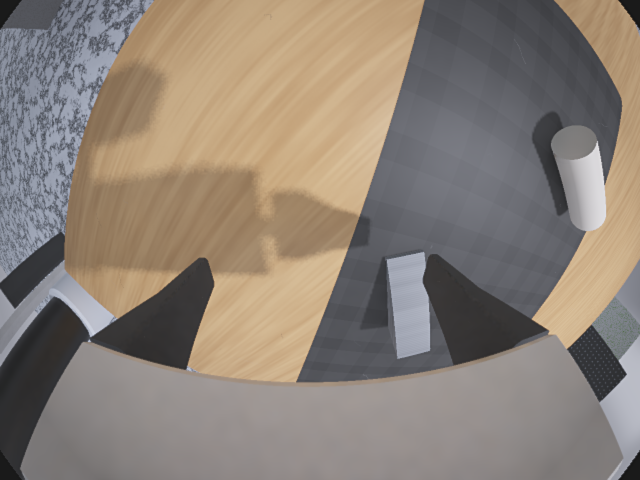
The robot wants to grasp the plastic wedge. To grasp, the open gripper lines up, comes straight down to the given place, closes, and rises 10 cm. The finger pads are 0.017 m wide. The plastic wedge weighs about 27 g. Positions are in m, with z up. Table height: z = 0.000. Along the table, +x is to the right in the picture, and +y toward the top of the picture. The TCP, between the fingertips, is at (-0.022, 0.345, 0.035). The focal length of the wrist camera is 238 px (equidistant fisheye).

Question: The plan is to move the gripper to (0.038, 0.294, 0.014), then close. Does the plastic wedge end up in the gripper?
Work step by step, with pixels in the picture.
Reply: Open fingertips: (331, 317) and (467, 304)
Their height above the table: 0.014 m
Way in: clear.
The fingers overlap it by 0.011 m from their tips.
Width at the pads: 0.027 m
Once gripped, the pads press on it about 5° from head-on.
Weight: about 27 g
Center of mass: (408, 312), 0.003 m horizontally from the middle of where it's gripped
The pads can hold that.
Answer: Yes
